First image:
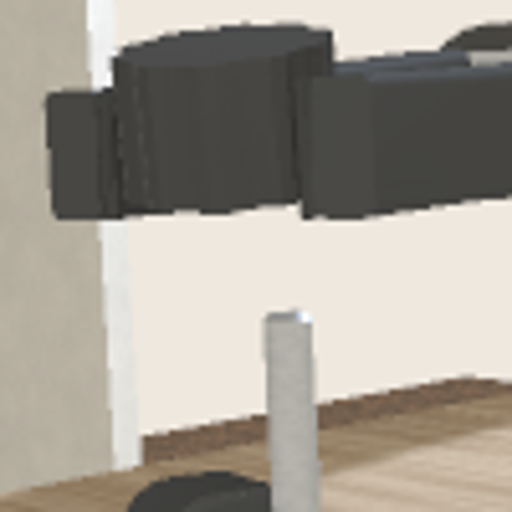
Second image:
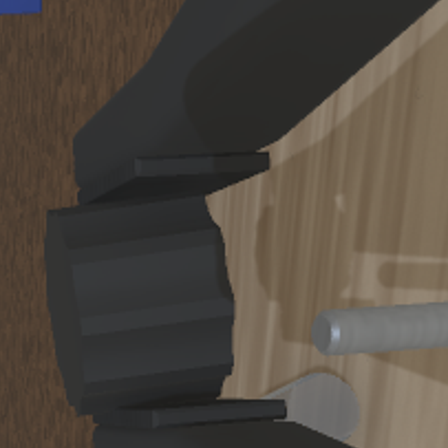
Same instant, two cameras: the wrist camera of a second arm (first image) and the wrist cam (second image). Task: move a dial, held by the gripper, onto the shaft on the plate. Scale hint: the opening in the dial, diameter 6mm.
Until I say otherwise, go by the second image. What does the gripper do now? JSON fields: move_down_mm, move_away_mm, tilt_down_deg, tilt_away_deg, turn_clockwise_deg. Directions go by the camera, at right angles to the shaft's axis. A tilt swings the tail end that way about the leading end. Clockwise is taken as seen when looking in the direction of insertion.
{"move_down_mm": 5.9, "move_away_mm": -0.8, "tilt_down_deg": -4, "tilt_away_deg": -10, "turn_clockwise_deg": 0}
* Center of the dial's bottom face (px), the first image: (235, 186)
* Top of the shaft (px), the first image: (287, 313)
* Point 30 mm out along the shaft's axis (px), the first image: (274, 55)
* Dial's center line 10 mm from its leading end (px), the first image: (227, 102)
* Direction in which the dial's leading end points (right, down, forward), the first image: [0.11, 0.95, 0.30]
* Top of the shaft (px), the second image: (321, 333)
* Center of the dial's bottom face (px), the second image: (200, 293)
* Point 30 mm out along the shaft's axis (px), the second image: (87, 349)
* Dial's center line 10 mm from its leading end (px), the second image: (118, 305)
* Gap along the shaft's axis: 15.0 mm
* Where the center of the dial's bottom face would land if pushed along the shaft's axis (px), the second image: (315, 285)
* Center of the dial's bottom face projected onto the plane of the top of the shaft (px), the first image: (242, 312)
